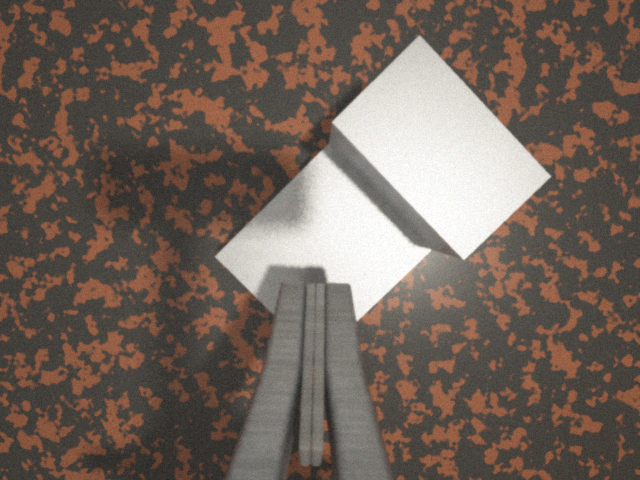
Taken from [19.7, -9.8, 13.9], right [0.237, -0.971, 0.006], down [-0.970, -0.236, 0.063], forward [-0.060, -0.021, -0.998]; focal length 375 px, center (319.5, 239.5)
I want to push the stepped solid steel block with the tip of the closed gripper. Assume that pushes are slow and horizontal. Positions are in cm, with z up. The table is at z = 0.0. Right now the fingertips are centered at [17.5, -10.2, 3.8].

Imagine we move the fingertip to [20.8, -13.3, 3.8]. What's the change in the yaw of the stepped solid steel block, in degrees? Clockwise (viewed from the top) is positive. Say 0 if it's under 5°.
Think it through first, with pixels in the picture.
The push goes from [315, 297] to [452, 206].
In the picture, it goes mostly right.
The center of mass is at [378, 199]. Projected to the push's height, it's at [391, 195].
The push's line passes below the center of mass.
Pushing right, below the center of mass, turns it counterclockwise.
Answer: -21

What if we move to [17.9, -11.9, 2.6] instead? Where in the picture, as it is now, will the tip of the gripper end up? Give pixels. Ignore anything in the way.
[371, 289]
